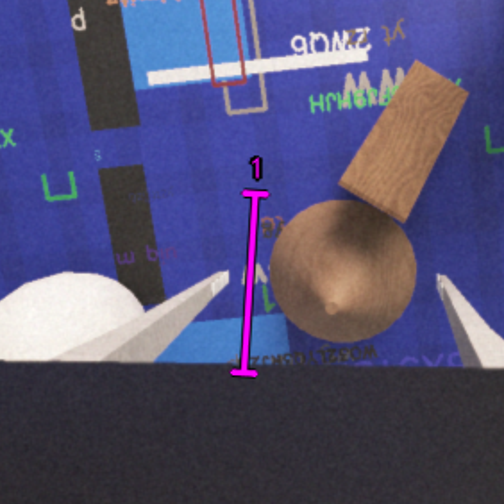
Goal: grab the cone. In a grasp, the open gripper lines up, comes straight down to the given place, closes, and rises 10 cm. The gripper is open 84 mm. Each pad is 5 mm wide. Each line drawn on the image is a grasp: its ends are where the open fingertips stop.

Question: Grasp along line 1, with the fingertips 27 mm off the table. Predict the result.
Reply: The fingers miss it, and close on air.
